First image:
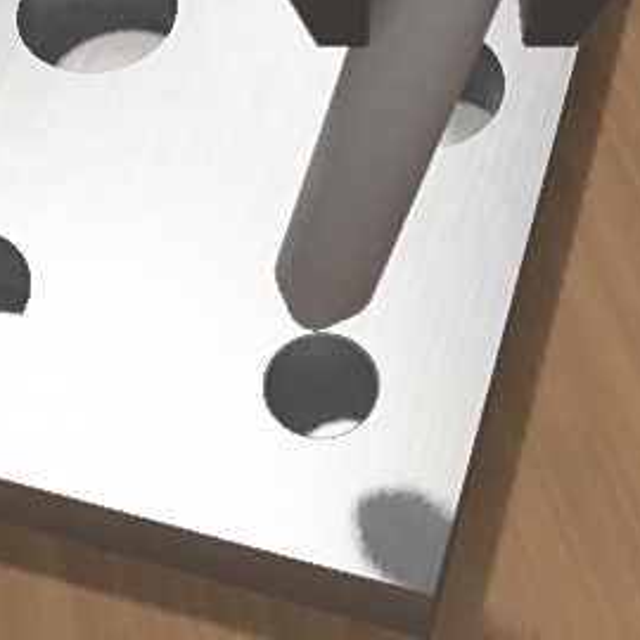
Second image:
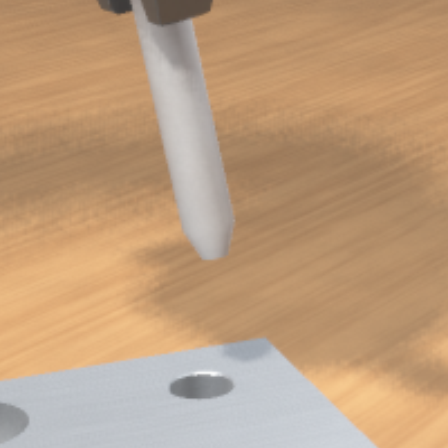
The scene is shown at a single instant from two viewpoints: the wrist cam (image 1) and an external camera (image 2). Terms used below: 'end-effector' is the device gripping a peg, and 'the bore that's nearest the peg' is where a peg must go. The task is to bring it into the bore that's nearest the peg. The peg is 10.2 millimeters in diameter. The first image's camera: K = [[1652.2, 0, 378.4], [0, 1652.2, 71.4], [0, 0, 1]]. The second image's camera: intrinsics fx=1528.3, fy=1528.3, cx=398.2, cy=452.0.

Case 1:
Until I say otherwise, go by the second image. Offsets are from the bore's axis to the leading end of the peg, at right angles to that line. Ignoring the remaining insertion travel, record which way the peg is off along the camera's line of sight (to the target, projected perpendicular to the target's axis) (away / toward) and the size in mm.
Away, 2.6 mm
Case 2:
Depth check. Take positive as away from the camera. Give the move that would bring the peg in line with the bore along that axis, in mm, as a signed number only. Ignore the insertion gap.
-2.6
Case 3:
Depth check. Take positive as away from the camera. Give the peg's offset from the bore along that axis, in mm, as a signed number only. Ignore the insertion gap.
+2.6
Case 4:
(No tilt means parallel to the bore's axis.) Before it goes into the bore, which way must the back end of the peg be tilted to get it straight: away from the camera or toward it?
The back end must be tilted 10° toward the camera.
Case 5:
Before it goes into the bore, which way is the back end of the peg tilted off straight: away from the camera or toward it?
The back end is tilted 10° away from the camera.
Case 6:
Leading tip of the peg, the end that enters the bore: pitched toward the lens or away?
Toward the lens
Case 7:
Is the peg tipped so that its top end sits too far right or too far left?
left
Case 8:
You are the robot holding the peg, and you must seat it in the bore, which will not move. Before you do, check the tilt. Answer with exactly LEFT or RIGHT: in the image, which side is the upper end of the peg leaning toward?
LEFT
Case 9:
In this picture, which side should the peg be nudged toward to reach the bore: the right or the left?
It should be nudged toward the left.
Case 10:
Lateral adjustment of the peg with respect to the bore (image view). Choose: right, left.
Left
